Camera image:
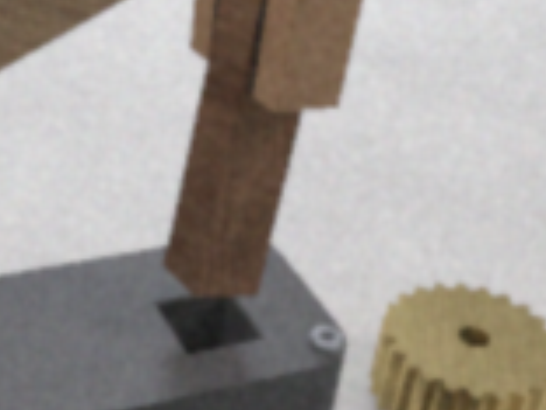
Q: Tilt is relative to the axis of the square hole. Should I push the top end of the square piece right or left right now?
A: Left
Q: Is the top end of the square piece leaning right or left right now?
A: Right
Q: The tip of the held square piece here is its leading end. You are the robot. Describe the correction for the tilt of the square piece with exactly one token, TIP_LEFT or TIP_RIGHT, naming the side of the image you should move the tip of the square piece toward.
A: TIP_RIGHT
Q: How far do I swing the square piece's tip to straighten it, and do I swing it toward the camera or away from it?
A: 15°, away from the camera
